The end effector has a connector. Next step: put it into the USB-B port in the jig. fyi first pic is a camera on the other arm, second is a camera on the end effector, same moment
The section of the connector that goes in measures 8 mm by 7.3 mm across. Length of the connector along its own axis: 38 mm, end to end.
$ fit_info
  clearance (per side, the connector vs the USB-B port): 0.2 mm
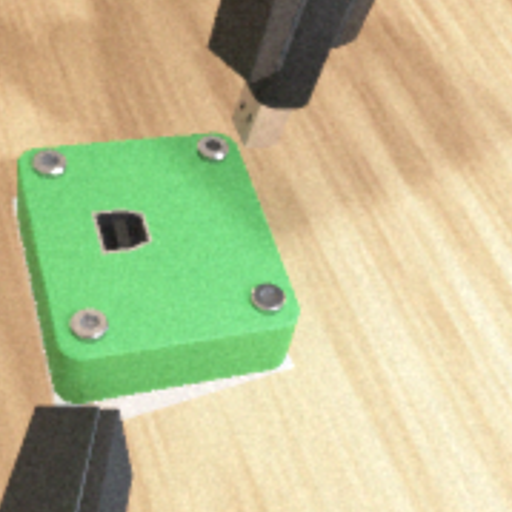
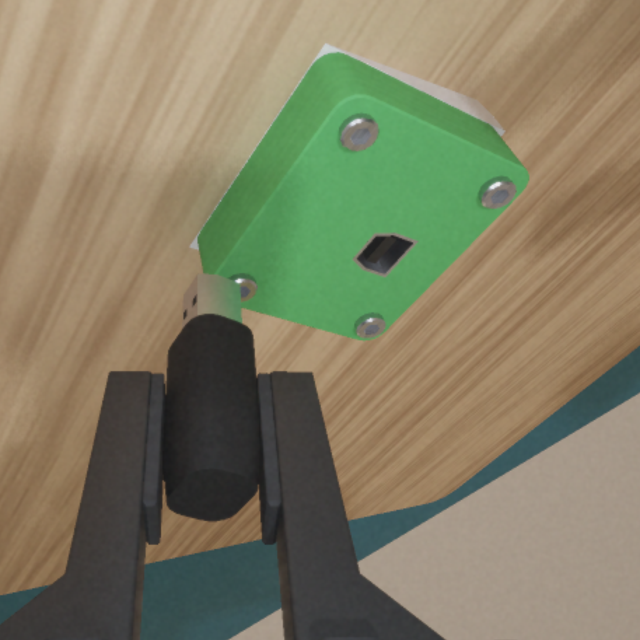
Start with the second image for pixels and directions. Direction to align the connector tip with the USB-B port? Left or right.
Right
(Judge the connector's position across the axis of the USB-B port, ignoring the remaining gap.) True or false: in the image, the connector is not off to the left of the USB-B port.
False
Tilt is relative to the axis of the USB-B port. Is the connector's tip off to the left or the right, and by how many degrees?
The right, 7°
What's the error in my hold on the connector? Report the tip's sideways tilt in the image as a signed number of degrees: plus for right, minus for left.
7°
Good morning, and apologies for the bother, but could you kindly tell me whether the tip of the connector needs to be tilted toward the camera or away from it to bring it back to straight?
Toward
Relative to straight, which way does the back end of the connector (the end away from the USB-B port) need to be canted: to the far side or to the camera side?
Far side
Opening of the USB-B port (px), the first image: (122, 230)
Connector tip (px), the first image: (255, 134)
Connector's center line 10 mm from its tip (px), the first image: (270, 94)
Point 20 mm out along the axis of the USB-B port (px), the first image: (131, 149)
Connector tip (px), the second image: (209, 290)
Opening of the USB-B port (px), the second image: (382, 253)
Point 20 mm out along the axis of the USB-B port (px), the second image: (422, 338)
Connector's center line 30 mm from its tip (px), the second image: (211, 442)
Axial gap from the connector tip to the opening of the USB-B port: 5 mm
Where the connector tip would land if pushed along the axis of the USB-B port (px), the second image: (205, 270)
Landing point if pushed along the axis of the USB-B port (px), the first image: (251, 152)
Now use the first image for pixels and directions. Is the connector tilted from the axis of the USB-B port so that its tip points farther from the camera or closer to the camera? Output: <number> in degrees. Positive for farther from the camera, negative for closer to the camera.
-4
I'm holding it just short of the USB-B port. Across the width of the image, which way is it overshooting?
To the right.
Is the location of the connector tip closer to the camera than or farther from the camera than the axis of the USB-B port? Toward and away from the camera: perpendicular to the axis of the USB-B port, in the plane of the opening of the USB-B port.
Farther
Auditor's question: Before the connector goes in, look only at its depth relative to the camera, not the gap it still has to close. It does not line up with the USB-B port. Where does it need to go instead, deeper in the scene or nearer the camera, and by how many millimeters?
Nearer the camera, 25 mm
